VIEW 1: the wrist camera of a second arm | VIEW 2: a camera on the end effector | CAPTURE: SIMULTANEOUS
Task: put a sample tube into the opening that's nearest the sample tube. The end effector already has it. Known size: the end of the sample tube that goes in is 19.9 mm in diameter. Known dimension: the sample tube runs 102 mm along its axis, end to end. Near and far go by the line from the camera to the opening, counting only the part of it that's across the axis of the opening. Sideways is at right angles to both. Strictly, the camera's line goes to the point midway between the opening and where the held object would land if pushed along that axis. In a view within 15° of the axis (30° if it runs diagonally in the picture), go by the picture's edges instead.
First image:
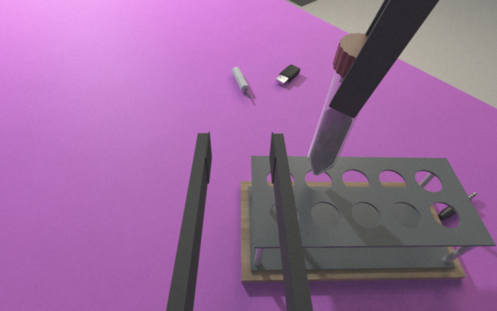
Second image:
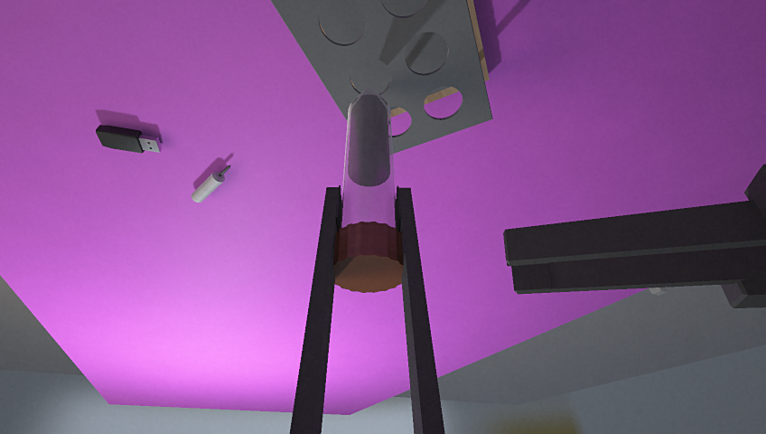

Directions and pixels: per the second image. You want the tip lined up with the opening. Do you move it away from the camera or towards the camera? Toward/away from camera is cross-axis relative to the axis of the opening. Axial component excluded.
Towards

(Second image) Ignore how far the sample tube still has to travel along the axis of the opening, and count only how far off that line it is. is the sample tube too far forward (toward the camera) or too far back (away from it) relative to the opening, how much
too far back, 4 mm
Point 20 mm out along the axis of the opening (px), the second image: (370, 102)
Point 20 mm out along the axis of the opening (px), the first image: (325, 163)

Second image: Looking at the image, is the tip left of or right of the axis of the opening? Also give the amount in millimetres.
Left, 1 mm
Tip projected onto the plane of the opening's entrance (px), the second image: (369, 85)
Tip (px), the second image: (369, 91)
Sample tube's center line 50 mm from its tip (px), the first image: (334, 125)
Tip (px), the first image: (316, 173)
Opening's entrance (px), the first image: (318, 179)
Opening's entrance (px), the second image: (370, 78)
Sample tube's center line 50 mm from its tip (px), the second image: (369, 161)
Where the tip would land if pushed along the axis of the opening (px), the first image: (314, 177)

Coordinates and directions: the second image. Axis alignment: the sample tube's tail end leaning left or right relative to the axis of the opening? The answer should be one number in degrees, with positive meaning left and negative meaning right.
0
